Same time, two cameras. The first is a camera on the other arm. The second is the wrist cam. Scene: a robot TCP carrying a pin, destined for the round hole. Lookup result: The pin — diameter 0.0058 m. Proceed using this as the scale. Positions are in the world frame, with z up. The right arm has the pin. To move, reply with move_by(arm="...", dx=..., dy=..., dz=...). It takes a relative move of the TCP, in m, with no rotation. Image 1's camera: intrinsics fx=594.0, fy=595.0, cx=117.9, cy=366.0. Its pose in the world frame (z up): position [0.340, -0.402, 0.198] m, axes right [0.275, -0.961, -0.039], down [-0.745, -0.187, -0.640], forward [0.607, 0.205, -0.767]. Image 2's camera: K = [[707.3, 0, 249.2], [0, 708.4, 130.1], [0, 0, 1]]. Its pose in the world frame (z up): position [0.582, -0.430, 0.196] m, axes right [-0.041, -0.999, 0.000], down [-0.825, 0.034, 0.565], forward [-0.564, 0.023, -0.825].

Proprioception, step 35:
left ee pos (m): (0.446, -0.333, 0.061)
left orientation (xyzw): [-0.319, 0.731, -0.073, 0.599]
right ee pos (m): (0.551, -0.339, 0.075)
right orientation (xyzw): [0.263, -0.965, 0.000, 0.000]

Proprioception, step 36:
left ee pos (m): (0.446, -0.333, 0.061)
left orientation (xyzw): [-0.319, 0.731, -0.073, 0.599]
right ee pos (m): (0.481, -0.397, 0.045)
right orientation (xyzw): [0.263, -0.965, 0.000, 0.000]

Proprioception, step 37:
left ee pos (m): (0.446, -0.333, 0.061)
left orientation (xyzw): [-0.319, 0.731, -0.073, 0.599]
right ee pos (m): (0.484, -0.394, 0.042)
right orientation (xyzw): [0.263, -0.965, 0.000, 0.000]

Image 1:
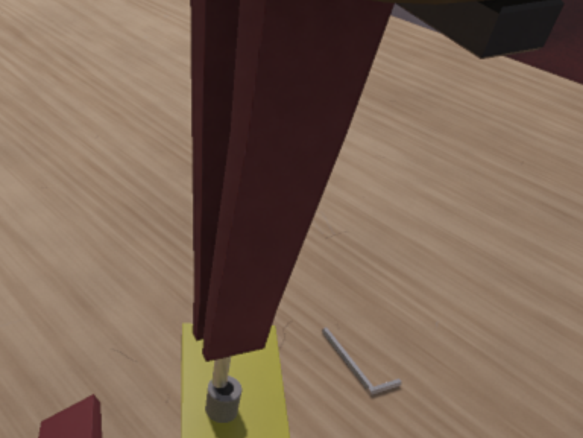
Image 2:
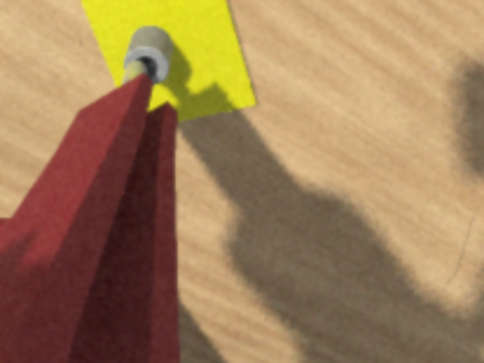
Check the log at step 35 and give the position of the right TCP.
(0.551, -0.339, 0.075)
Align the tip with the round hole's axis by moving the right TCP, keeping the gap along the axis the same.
move_by(arm="right", dx=-0.001, dy=-0.002, dz=0.000)
